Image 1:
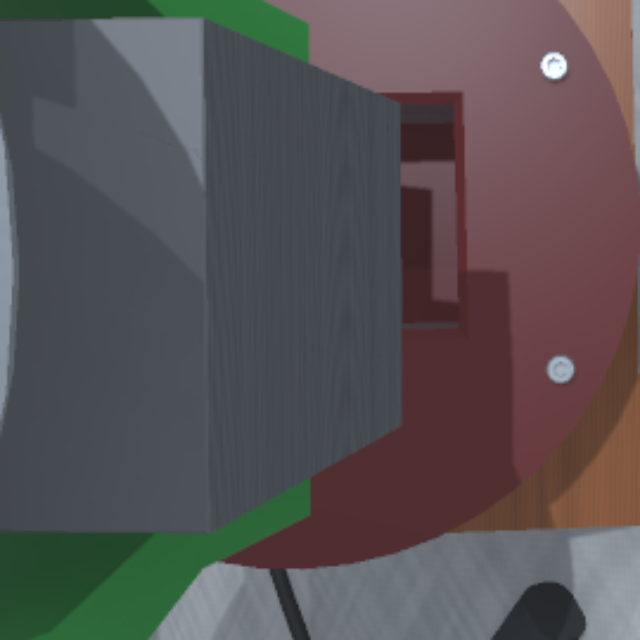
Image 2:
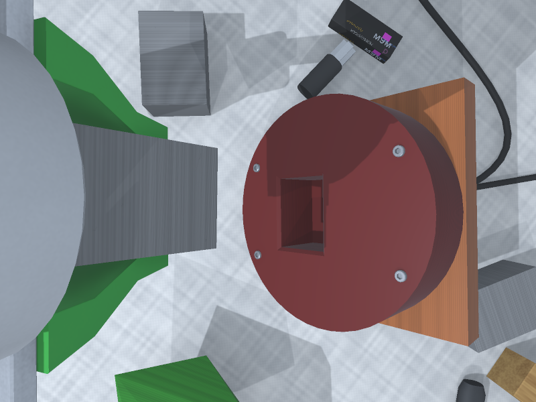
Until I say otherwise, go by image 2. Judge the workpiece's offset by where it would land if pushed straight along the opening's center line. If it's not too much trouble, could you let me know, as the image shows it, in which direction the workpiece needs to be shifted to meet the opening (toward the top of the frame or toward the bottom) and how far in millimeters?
Toward the bottom of the frame, 8.5 mm

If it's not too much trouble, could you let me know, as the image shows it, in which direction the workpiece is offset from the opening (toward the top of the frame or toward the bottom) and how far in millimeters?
Toward the top of the frame, 8.5 mm

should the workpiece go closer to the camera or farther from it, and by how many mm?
farther from the camera, 0.8 mm

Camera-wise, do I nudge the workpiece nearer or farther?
farther

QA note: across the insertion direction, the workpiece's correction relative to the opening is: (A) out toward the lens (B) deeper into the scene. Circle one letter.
B

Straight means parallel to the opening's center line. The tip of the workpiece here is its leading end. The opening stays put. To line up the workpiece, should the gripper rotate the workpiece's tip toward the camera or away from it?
Rotate the tip 8° toward the camera.
